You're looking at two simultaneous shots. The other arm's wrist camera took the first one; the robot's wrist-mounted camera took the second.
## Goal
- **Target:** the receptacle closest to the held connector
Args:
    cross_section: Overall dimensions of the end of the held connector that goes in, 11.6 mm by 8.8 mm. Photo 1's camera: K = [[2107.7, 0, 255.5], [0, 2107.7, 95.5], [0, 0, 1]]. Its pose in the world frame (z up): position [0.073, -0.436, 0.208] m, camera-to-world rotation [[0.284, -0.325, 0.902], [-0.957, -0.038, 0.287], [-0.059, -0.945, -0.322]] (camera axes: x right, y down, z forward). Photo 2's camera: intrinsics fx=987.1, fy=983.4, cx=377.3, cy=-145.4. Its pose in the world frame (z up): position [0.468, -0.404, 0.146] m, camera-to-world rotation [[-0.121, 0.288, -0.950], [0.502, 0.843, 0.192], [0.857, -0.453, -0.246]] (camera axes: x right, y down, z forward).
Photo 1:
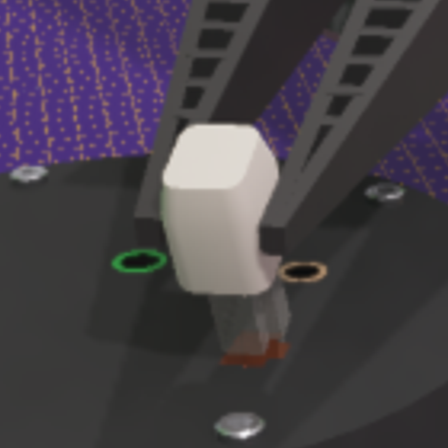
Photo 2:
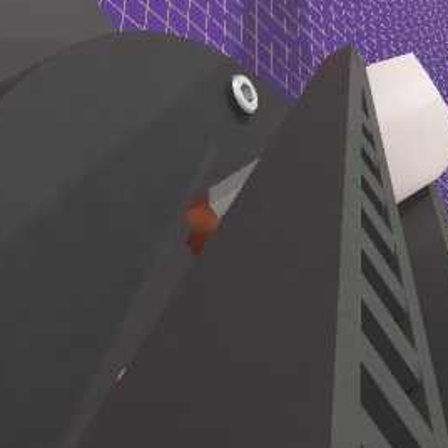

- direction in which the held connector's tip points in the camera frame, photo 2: [-0.86, 0.51, -0.10]
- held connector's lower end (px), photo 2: (228, 228)
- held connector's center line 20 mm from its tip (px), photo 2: (351, 152)
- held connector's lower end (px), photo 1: (252, 327)
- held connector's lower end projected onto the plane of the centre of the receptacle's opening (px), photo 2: (209, 236)
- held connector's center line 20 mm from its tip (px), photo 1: (229, 232)
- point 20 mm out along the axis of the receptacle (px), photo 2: (331, 182)
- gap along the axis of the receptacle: 3.2 mm
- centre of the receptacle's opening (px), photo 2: (211, 234)
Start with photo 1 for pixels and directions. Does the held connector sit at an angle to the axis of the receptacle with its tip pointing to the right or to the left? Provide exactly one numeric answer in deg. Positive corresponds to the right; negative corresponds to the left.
7
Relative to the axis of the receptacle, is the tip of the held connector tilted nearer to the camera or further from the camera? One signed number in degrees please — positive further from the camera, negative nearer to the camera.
19
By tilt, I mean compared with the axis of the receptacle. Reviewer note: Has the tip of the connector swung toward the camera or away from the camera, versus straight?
The tip has swung 19° away from the camera.
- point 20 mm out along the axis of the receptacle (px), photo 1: (243, 228)
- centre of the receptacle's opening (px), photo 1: (251, 348)
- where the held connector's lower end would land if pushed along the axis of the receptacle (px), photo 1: (254, 346)
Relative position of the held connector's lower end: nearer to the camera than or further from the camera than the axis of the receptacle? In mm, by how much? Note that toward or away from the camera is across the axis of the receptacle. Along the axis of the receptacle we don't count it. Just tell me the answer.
0.6 mm further
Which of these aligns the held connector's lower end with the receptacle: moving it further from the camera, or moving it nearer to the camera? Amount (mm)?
0.6 mm nearer
